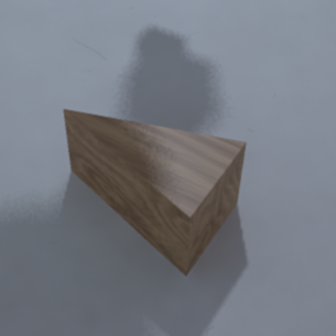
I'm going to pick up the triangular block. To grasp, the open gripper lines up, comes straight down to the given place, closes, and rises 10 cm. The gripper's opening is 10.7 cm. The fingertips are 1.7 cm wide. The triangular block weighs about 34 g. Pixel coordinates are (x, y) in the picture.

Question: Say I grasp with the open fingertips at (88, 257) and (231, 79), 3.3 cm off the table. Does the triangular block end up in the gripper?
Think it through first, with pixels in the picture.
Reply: Way in: clear.
The fingers overlap it by 0.4 cm from their tips.
Width at the pads: 3.4 cm
Once gripped, the pads press on it about 15° from head-on.
Weight: about 34 g
Center of mass: (163, 185), 0.1 cm horizontally from the middle of where it's gripped
The pads can hold that.
Answer: Yes
